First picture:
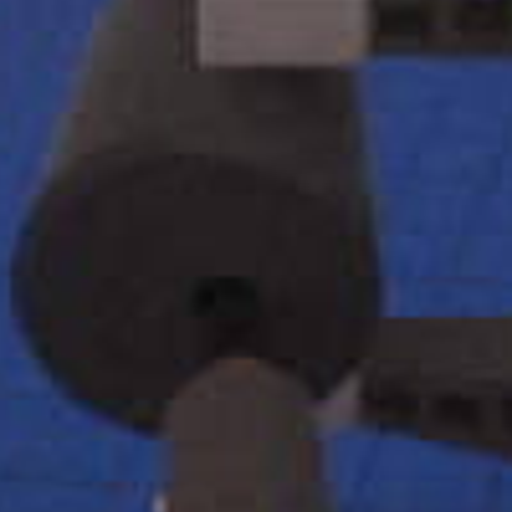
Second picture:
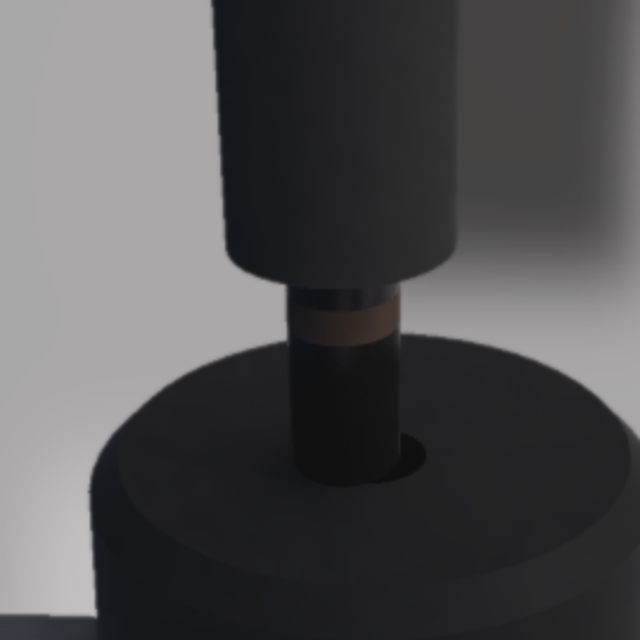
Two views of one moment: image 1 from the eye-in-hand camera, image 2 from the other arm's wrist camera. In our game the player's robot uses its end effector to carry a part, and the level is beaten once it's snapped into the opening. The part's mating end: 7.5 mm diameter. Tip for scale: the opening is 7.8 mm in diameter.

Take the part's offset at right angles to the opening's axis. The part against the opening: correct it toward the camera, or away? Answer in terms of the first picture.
toward the camera

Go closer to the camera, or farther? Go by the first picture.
Closer.

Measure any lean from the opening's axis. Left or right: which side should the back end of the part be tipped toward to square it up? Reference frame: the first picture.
Left

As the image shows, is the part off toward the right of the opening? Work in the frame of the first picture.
Yes

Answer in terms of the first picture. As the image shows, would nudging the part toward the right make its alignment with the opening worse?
Yes

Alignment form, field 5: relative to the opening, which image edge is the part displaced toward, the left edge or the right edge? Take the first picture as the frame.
Right edge
